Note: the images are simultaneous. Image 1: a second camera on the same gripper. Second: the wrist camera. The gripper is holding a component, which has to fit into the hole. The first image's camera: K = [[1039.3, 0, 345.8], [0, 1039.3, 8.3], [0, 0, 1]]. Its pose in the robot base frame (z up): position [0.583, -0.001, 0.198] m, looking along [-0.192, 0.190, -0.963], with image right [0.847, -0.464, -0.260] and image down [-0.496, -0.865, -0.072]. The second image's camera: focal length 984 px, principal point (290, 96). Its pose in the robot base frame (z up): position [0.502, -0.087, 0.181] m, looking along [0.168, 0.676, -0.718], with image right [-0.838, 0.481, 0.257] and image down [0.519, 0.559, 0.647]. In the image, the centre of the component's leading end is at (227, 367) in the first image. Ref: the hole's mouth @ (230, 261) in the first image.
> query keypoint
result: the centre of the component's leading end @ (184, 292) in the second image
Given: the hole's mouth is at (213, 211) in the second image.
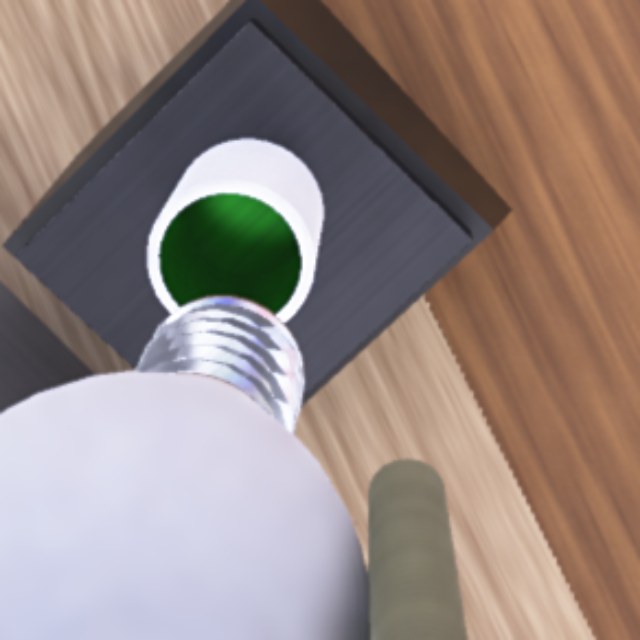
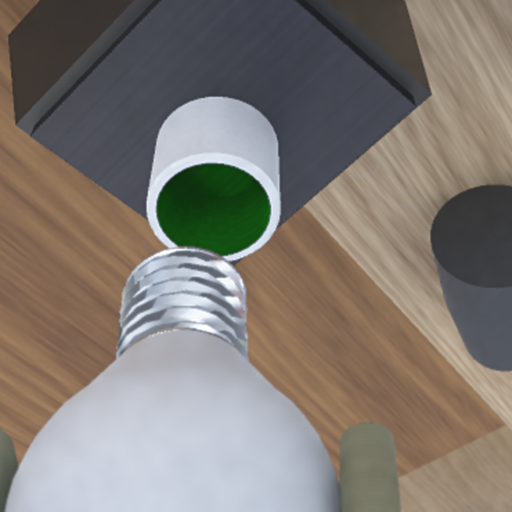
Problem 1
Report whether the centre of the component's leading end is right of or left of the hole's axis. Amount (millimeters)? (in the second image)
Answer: Left, 2.7 mm
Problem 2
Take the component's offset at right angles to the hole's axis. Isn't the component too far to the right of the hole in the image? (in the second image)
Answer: No
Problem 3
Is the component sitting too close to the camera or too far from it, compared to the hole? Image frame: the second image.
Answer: Too close
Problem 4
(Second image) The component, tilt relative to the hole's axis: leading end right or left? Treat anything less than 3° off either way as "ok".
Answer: ok
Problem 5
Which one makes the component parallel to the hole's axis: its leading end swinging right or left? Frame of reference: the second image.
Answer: Right
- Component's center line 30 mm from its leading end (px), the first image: (128, 625)
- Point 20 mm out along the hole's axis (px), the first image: (194, 355)
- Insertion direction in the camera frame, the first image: [0.04, -0.16, 0.99]
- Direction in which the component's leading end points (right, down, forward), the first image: [0.08, -0.16, 0.98]
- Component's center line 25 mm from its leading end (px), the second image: (178, 472)
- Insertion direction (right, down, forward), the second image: [-0.03, -0.48, 0.87]
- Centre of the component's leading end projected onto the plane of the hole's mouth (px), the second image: (193, 199)
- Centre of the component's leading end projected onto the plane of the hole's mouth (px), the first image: (254, 279)
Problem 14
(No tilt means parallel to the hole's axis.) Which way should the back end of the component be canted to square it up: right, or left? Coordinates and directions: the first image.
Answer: It should be canted right.
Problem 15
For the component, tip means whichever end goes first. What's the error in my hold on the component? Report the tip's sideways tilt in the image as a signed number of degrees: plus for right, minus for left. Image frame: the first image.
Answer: 2°
